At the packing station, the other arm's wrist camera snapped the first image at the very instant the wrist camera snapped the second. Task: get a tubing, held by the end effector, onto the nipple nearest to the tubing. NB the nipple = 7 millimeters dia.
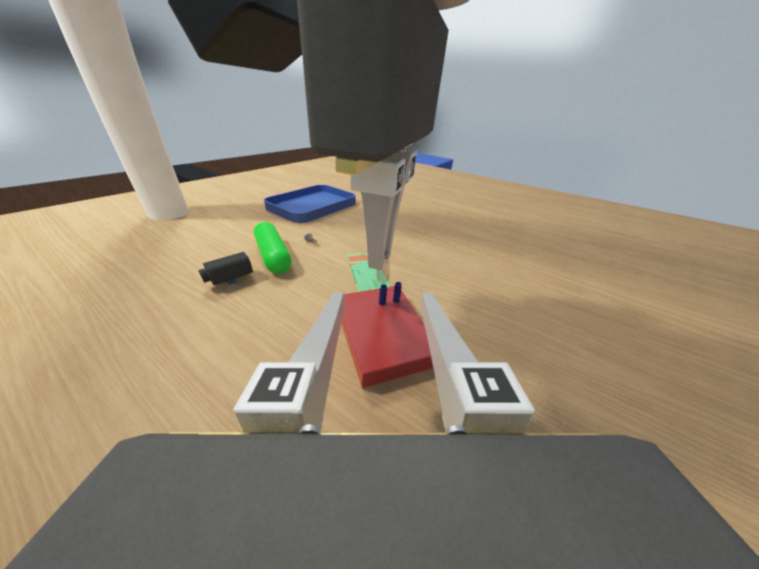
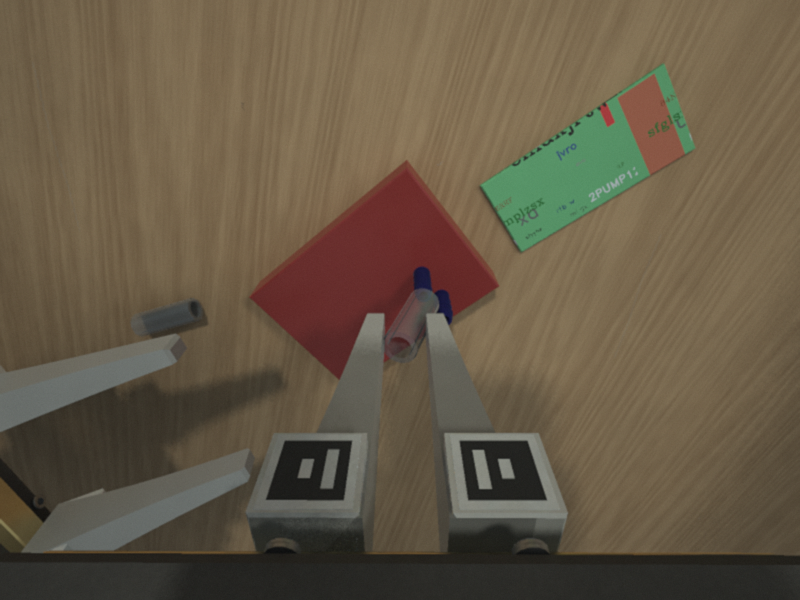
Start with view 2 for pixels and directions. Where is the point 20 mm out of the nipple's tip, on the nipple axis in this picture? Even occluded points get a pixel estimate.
(425, 323)
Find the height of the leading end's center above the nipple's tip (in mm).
8 mm
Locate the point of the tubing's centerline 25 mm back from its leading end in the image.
(403, 339)
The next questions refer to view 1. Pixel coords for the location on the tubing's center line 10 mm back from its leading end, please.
(382, 270)
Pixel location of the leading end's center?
(382, 278)
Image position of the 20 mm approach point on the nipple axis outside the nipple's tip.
(385, 265)
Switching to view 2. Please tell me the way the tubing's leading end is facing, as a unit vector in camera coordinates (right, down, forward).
[0.29, -0.45, 0.84]
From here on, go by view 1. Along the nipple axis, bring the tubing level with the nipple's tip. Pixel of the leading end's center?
(382, 285)
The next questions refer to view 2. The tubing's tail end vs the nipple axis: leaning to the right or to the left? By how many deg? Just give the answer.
left, 17 degrees
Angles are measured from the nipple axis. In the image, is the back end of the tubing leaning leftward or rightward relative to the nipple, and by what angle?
Leftward, 17°
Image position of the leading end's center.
(424, 302)
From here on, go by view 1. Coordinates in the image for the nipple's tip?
(383, 285)
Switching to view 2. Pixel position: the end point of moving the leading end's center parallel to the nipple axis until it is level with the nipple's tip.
(423, 292)
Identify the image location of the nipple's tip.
(423, 295)
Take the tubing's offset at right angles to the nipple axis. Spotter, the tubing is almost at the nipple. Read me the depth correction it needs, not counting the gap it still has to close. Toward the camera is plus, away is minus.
-1 mm
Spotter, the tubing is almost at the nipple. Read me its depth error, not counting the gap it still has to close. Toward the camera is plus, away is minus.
+1 mm
